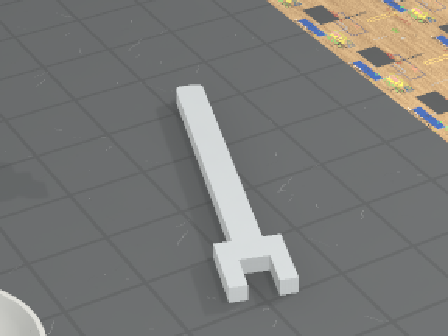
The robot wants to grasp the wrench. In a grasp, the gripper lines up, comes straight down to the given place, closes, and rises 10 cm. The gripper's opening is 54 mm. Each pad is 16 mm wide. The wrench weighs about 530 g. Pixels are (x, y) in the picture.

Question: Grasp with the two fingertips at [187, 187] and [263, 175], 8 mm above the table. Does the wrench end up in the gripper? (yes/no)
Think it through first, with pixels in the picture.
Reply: Way in: clear.
The fingers overlap it by 4 mm from their tips.
Width at the pads: 20 mm
Once gripped, the pads press on it head-on.
Weight: about 530 g
Center of mass: [226, 191], 9 mm horizontally from the middle of where it's gripped
The pads can hold that.
Answer: yes
